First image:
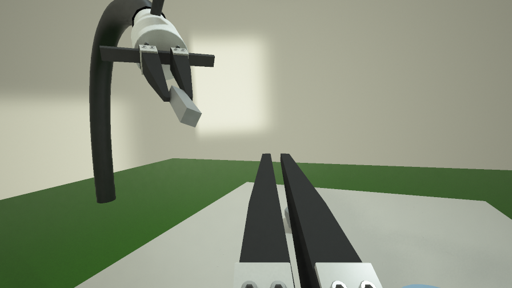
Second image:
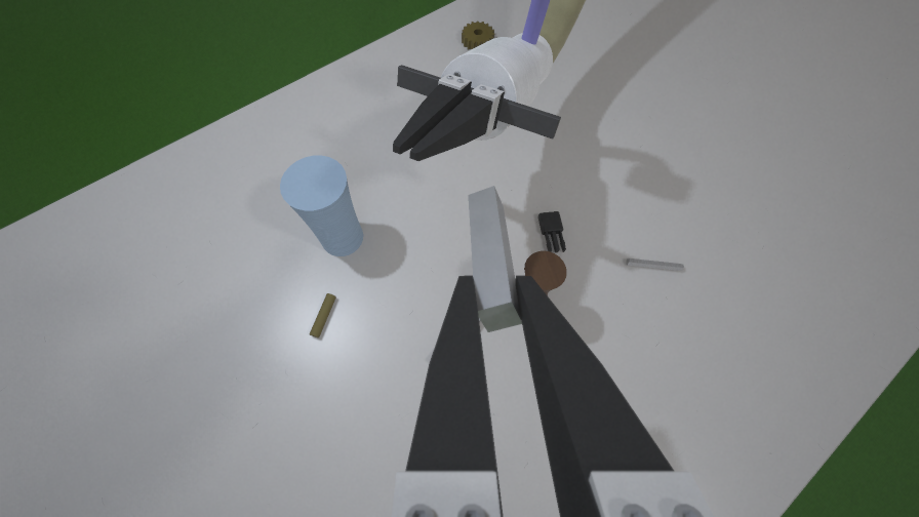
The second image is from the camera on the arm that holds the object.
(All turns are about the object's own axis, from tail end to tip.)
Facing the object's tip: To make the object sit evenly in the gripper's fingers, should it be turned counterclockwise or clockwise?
counterclockwise
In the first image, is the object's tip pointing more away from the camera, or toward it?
toward
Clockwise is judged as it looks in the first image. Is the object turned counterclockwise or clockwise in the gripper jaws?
clockwise
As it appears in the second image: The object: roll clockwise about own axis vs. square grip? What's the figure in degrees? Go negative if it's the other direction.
-23.5
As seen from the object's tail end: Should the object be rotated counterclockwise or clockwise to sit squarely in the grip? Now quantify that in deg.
23.5° clockwise
